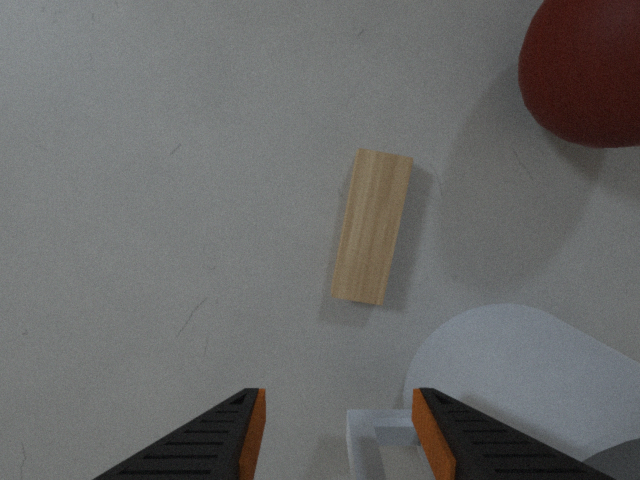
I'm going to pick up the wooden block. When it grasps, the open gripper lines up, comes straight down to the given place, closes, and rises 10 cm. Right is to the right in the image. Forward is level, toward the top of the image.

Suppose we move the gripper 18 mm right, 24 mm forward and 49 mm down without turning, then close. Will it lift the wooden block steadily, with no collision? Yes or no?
Yes

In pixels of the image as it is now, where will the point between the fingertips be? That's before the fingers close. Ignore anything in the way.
(375, 273)

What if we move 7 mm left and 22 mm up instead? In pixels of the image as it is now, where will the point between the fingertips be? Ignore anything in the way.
(312, 468)

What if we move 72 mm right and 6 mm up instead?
(620, 417)

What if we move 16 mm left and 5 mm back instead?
(281, 421)
